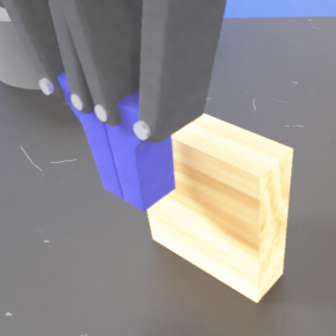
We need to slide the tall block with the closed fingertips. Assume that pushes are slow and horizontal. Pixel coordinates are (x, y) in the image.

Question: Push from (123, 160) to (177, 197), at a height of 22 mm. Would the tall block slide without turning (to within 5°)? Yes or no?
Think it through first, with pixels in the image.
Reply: In the image, it goes mostly right.
The center of mass is at (211, 201). Projected to the push's height, it's at (212, 220).
The push's line passes through the center of mass.
Pushing right, through the center of mass, slides it with almost no turn.
Answer: Yes
